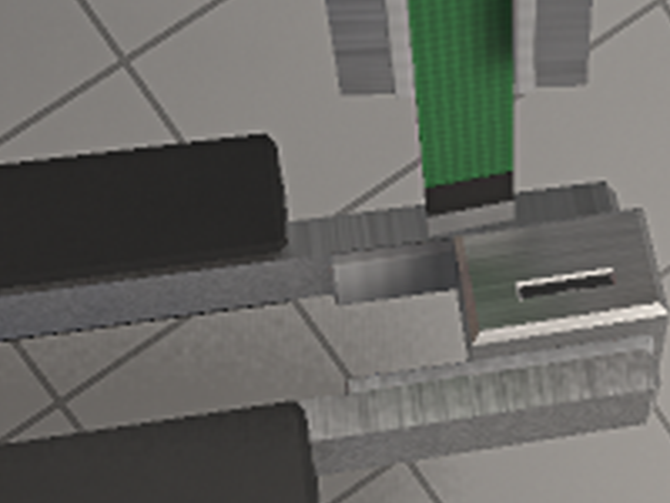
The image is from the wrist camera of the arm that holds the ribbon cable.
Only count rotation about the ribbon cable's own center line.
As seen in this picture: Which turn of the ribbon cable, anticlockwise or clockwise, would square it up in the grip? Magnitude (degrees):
Clockwise, 10°

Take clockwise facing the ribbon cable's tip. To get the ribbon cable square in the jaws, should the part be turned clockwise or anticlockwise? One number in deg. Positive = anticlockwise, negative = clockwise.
+10

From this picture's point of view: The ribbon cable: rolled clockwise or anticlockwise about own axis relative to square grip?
Anticlockwise
